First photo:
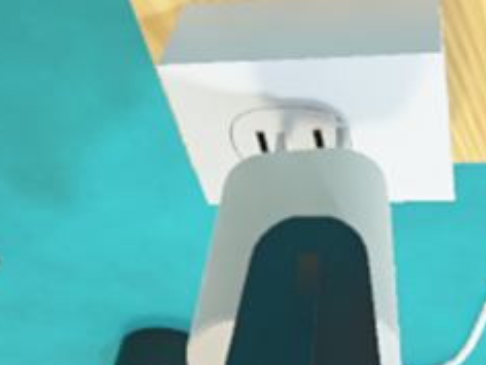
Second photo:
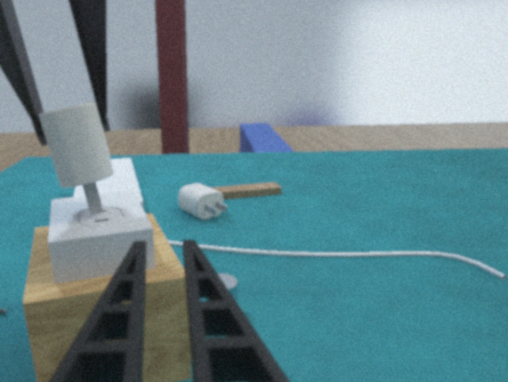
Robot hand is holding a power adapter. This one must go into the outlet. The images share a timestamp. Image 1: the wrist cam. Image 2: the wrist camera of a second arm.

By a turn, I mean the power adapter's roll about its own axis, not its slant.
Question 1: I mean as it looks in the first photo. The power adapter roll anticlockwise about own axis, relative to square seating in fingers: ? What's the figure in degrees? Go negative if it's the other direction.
5

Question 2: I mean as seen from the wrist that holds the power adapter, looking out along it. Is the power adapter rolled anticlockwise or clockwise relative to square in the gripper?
anticlockwise

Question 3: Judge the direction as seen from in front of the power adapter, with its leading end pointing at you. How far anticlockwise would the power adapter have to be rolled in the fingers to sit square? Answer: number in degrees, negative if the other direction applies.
5
